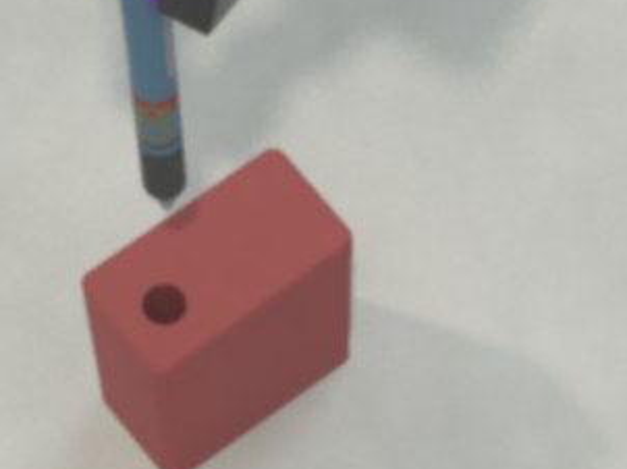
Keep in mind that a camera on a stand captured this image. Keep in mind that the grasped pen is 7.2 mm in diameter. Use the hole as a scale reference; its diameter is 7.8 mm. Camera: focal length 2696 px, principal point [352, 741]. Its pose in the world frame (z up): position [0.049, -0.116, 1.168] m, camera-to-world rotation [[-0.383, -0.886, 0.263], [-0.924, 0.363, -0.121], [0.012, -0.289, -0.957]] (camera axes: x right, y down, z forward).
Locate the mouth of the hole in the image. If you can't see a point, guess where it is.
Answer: [164, 304]
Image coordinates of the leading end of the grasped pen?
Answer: [167, 211]
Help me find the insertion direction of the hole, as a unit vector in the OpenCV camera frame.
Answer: [-0.01, 0.29, 0.96]
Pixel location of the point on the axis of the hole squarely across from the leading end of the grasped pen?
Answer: [155, 230]
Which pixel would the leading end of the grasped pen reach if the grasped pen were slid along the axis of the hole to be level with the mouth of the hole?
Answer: [176, 286]
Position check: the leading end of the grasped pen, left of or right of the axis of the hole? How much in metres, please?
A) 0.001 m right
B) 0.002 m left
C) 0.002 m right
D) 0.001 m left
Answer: C
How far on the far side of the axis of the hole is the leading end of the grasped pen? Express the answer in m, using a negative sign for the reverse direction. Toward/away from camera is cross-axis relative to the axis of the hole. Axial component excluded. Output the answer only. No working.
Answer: 0.003
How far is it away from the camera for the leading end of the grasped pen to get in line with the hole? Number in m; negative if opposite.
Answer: -0.003
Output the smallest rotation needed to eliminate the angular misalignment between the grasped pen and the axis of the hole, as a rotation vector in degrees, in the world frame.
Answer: [0, 0, 0]
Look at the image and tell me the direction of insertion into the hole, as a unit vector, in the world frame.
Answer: [0.00, 0.00, -1.00]
